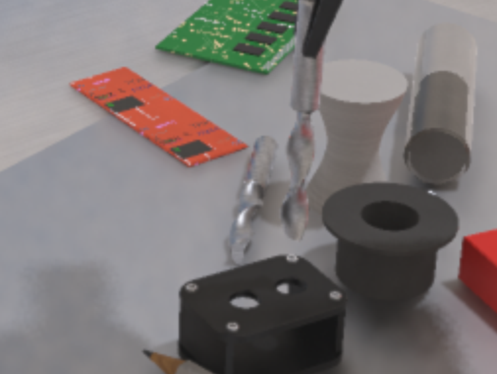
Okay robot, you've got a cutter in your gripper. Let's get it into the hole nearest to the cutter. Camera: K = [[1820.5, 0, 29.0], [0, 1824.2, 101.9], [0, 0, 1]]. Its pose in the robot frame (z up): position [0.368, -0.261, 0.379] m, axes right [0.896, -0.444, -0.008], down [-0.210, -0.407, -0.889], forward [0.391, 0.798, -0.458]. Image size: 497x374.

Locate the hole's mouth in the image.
x=290, y=284
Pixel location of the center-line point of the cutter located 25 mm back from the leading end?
x=298, y=170
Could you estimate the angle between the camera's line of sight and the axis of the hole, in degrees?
57
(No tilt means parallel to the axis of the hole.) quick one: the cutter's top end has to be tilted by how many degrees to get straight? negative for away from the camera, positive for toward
+3°
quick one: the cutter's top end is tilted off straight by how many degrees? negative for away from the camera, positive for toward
-3°
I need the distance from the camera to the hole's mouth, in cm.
65.4 cm
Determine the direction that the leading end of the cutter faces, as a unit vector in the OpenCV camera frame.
[-0.02, 0.91, 0.42]
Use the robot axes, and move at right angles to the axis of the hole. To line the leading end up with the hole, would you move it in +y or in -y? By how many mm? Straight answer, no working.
3.3 mm -y
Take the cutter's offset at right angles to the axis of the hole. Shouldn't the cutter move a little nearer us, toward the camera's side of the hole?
Yes
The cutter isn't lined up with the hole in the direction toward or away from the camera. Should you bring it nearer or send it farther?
Nearer
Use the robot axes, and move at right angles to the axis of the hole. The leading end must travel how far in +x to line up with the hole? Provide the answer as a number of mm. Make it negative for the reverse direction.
-1.7
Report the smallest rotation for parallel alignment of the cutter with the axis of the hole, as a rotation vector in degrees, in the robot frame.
[1, -3, 0]
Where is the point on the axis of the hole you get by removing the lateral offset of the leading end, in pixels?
x=293, y=240
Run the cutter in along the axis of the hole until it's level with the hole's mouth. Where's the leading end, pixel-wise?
x=289, y=278
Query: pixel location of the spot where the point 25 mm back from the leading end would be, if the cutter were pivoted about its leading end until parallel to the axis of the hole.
x=296, y=172
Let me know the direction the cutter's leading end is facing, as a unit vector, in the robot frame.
[-0.05, -0.02, -1.00]
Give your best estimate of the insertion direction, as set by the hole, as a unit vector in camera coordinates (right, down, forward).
[0.01, 0.89, 0.46]
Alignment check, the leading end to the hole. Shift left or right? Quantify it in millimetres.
0.5 mm right
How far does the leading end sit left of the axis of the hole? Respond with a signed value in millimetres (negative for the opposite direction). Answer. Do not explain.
0.5
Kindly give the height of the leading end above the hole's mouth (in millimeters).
18.5
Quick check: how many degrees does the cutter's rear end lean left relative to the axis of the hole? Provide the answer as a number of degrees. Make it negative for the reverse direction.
-1
